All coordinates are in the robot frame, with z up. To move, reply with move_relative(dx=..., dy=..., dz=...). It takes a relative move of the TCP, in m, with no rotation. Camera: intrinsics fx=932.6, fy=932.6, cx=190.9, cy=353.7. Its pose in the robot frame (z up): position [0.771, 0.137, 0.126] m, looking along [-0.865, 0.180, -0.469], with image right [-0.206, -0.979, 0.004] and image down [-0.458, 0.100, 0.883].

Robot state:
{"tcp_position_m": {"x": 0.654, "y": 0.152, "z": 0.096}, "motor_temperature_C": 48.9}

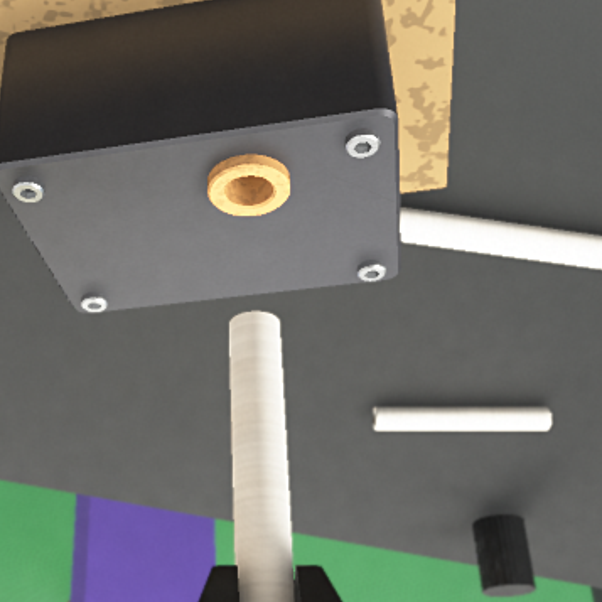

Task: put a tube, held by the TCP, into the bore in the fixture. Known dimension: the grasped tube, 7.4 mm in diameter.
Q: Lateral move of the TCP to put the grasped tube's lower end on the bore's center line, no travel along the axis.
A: move_relative(dx=0.000, dy=0.000, dz=0.000)
